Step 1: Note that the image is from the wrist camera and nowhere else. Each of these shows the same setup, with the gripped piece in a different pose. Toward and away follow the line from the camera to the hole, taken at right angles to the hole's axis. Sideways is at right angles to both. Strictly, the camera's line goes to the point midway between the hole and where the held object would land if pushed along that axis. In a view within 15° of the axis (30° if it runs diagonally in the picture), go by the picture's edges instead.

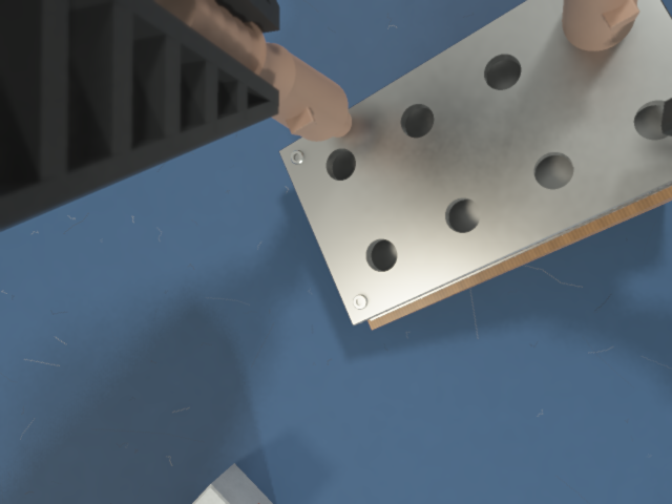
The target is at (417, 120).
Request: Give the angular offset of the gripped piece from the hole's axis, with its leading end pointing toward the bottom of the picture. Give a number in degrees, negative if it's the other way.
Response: 0

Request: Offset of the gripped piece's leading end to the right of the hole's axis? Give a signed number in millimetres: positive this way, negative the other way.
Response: -23.9
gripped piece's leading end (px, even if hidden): (338, 123)

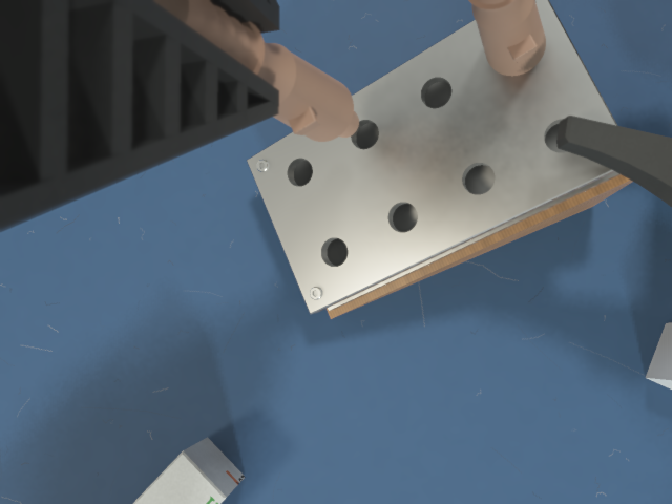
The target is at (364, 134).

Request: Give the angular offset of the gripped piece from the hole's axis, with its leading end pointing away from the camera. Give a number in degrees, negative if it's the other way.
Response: 0

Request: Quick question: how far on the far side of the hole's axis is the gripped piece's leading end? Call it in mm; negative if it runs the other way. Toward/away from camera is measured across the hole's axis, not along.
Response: 0.0

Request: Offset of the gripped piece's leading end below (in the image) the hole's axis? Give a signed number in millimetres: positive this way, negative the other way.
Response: 0.0
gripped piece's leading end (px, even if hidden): (346, 123)

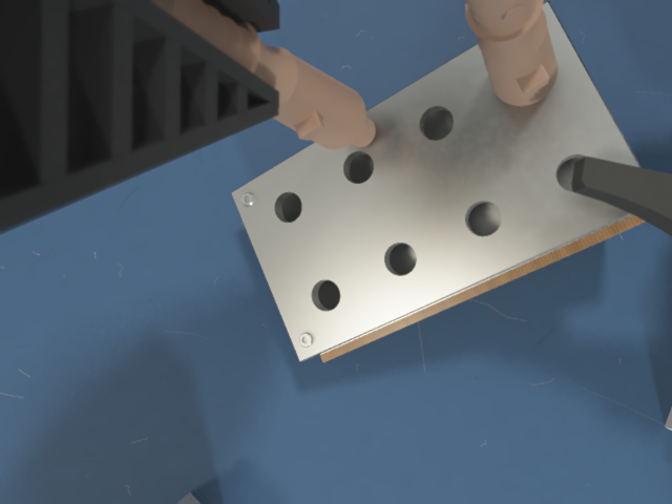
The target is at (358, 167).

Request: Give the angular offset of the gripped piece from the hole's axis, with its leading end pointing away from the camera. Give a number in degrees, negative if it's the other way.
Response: -6

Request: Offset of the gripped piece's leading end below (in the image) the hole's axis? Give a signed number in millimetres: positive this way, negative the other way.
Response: -9.6
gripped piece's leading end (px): (362, 132)

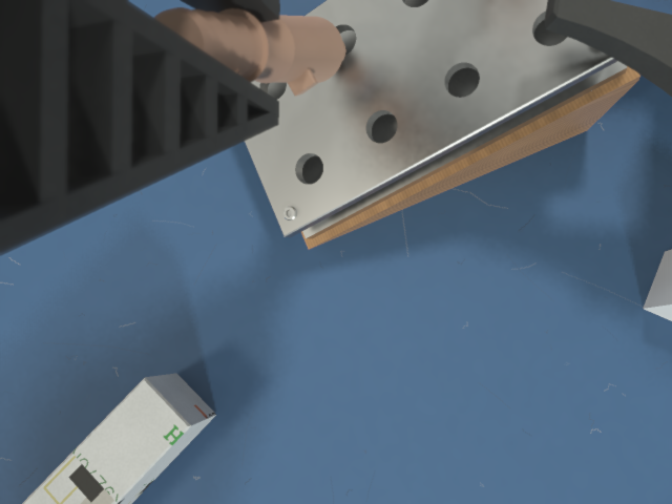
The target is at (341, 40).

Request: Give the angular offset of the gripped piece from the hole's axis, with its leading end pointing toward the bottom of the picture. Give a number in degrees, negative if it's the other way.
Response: -18

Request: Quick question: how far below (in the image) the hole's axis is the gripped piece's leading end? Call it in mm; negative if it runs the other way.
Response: 4.5

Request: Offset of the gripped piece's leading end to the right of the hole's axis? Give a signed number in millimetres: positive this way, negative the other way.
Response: -1.0
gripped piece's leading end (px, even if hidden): (332, 50)

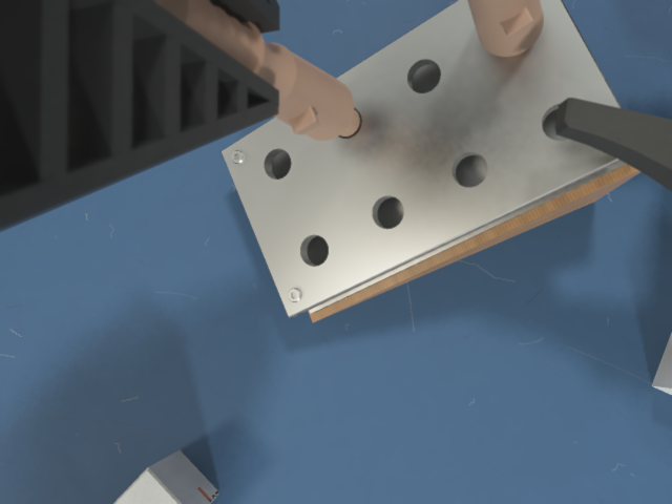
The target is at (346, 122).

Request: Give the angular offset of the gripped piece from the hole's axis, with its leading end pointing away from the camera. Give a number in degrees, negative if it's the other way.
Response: 0

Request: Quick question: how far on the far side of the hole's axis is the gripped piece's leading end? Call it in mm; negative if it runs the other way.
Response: 0.0

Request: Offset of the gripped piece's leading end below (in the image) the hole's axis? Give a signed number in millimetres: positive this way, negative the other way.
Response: 0.0
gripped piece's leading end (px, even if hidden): (346, 122)

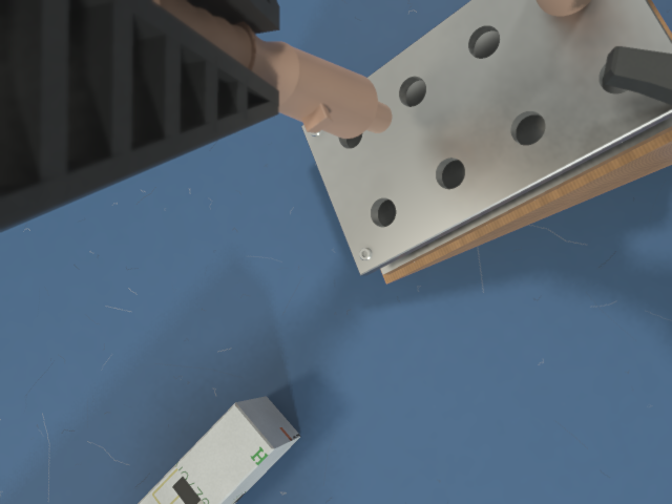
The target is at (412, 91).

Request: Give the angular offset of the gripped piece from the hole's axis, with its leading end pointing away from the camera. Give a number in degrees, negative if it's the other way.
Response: 0

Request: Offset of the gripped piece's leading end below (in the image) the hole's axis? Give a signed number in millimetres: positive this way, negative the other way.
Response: 11.3
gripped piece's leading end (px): (379, 118)

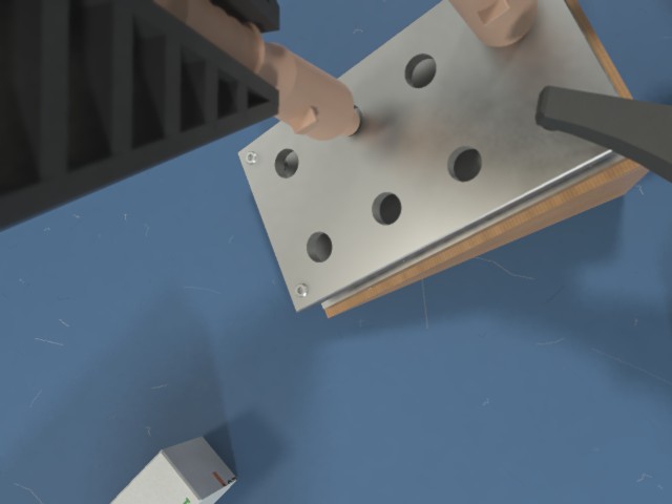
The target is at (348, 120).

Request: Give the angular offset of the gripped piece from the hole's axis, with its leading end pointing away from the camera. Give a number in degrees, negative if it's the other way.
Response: 8

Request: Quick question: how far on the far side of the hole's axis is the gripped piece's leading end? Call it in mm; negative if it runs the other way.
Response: -1.2

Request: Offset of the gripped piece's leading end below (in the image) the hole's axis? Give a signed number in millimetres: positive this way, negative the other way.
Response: 0.7
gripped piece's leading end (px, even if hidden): (346, 122)

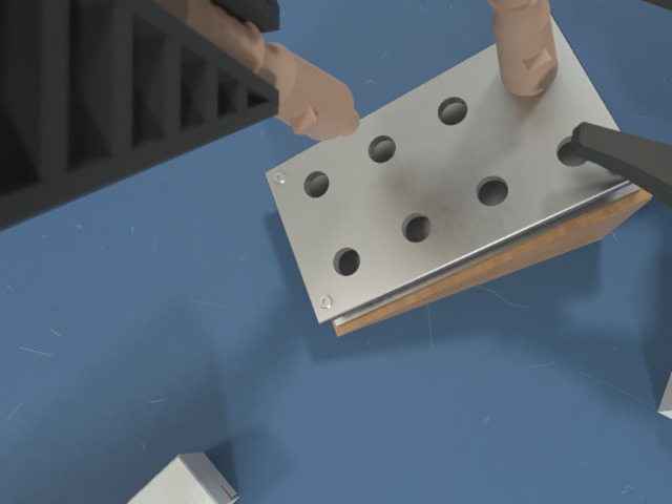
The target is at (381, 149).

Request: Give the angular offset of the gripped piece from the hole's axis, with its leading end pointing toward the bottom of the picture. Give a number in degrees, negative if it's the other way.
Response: -9

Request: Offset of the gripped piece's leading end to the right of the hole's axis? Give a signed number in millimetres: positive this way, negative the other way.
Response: -3.0
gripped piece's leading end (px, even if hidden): (346, 122)
